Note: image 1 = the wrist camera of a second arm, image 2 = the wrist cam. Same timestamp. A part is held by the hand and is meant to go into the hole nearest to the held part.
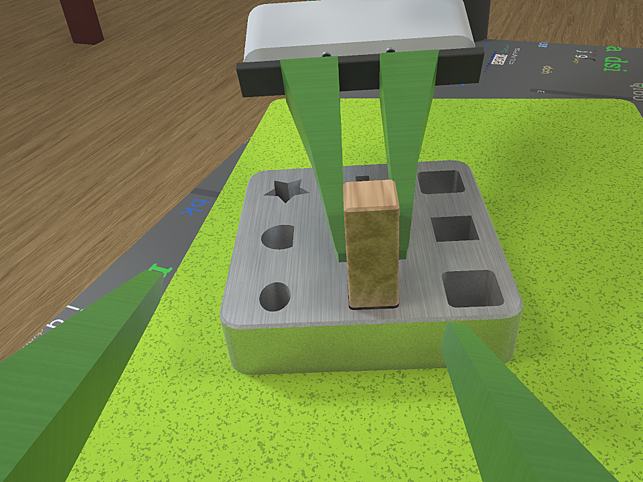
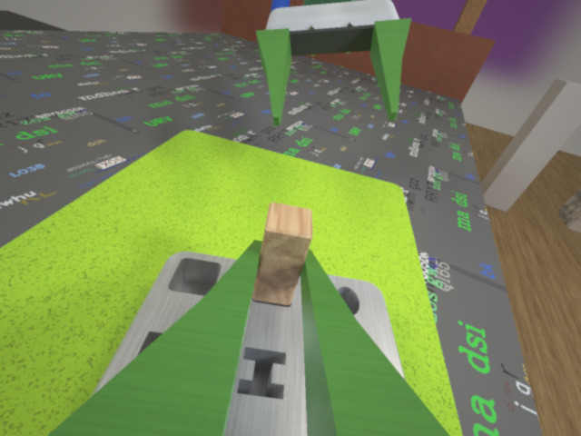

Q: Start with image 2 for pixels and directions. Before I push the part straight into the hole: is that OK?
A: Yes. It's lined up and straight, so push it straight in.
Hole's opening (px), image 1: (372, 292)
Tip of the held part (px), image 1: (372, 292)
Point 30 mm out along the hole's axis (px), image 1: (371, 240)
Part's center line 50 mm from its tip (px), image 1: (370, 201)
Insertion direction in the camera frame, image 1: [0.07, 0.80, 0.60]
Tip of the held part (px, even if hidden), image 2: (273, 288)
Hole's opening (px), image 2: (273, 288)
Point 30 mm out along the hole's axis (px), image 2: (281, 253)
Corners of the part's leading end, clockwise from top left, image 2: (259, 272), (290, 277), (288, 304), (254, 299)
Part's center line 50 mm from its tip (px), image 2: (288, 223)
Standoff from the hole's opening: 0 mm
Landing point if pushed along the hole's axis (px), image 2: (273, 288)
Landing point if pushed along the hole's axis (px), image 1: (372, 292)
